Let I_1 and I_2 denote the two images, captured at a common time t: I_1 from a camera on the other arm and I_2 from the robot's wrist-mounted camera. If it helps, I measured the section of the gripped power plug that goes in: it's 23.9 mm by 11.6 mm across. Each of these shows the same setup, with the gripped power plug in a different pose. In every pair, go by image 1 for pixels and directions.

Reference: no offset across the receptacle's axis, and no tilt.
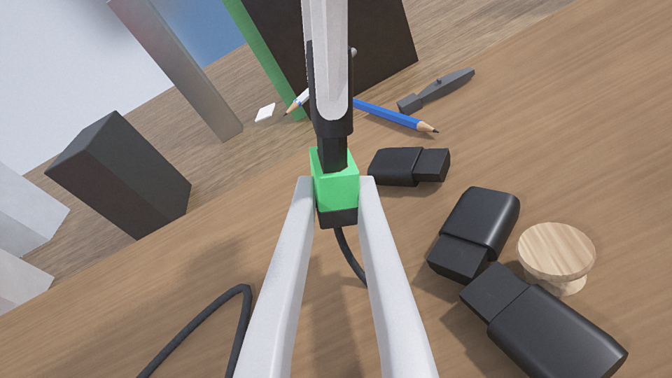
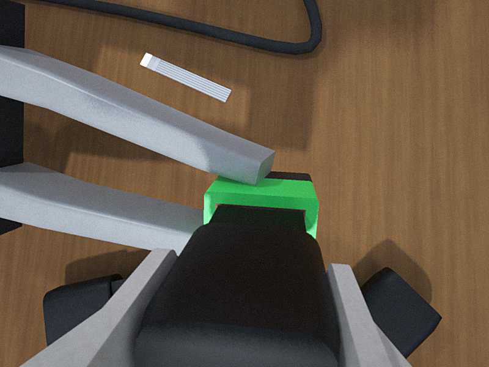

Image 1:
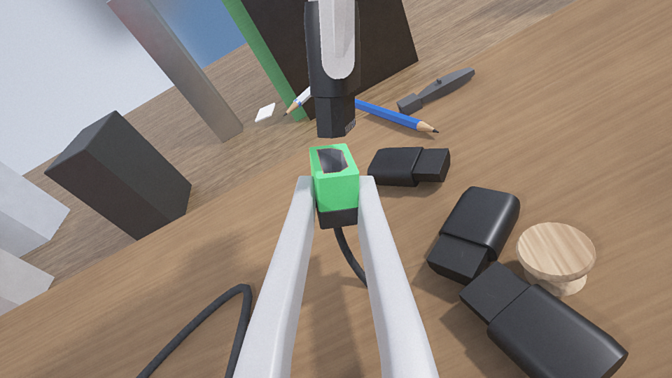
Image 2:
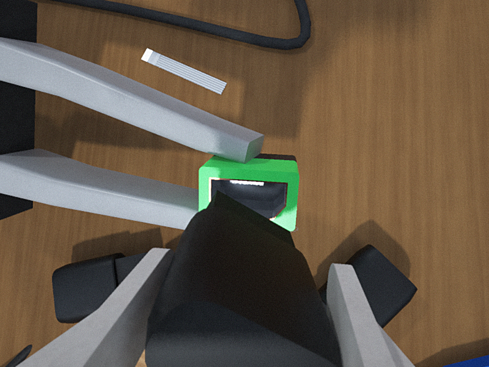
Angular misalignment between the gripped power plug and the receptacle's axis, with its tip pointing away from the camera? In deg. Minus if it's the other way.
-7

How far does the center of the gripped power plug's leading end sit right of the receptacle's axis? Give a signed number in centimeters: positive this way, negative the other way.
0.34

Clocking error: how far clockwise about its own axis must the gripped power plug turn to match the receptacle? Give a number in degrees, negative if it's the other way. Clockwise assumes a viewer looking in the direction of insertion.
-29

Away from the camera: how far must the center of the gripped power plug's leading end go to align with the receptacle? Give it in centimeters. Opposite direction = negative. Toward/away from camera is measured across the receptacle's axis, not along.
-0.11

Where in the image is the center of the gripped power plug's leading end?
x=338, y=130

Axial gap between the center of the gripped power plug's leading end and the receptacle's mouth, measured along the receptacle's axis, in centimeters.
1.47 cm

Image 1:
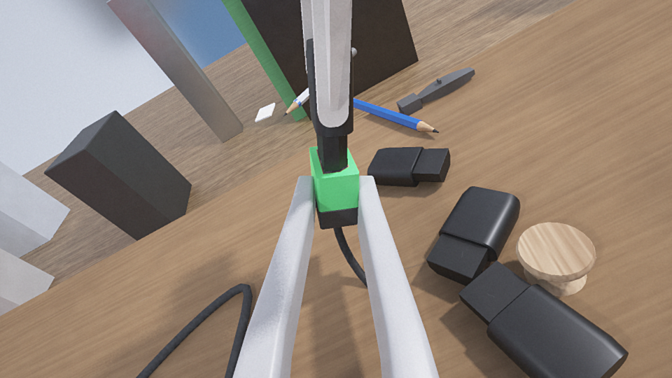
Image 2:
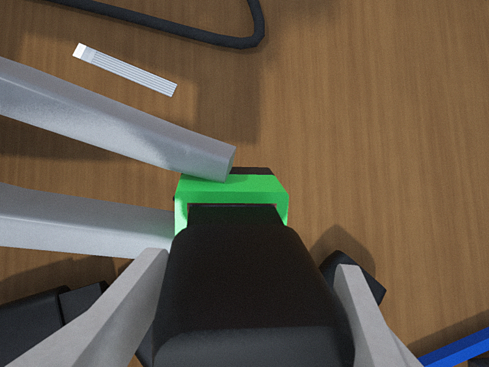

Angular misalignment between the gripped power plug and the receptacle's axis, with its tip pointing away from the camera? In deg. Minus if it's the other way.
0

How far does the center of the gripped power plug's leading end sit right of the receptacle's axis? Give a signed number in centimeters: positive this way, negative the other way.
0.00

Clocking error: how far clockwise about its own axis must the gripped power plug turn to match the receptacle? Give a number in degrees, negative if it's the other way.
0

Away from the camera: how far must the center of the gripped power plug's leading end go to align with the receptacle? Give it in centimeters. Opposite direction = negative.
0.00

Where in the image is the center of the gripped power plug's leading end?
x=332, y=158

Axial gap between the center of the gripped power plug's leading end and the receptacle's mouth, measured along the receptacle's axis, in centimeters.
0.07 cm

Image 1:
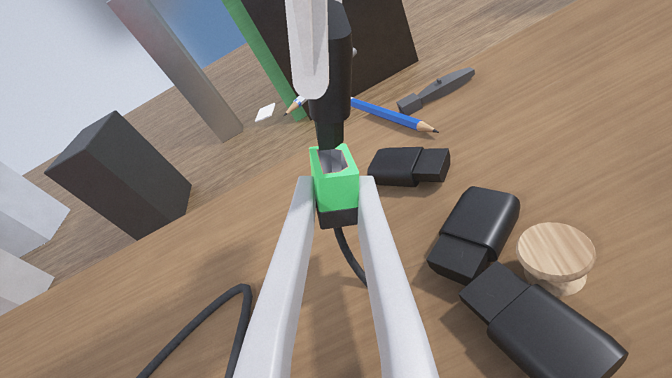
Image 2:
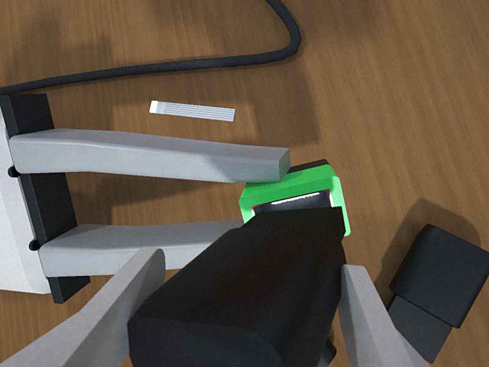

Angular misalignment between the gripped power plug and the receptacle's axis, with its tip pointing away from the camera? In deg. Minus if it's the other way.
19

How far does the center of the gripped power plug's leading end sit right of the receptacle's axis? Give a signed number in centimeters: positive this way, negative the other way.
-0.14

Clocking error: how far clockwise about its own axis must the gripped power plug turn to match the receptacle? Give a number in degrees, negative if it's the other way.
-2

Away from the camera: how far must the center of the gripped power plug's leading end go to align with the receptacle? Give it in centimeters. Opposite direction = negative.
-0.18

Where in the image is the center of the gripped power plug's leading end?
x=328, y=131

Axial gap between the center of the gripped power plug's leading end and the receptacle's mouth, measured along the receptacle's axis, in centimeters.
1.41 cm

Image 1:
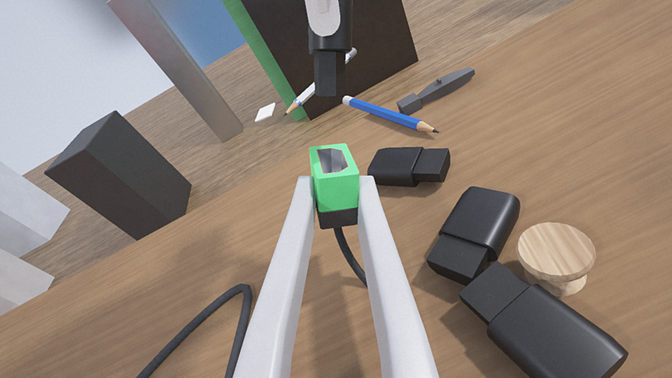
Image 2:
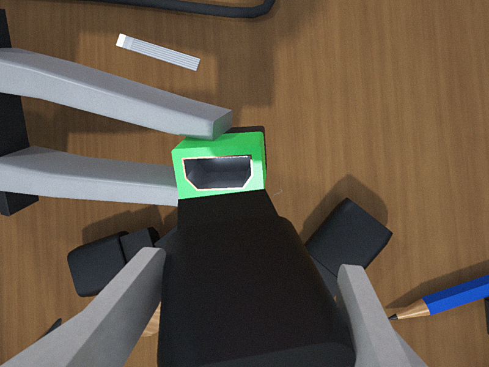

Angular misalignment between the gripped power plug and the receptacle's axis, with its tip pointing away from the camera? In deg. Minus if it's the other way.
-15

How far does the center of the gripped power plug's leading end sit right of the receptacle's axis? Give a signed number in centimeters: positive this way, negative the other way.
-0.01

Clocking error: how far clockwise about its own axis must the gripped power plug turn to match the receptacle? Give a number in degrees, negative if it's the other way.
-2

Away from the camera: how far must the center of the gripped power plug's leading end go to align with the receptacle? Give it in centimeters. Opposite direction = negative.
-0.67

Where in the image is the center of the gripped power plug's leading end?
x=329, y=95

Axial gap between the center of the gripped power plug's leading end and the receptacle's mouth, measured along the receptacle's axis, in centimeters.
2.94 cm
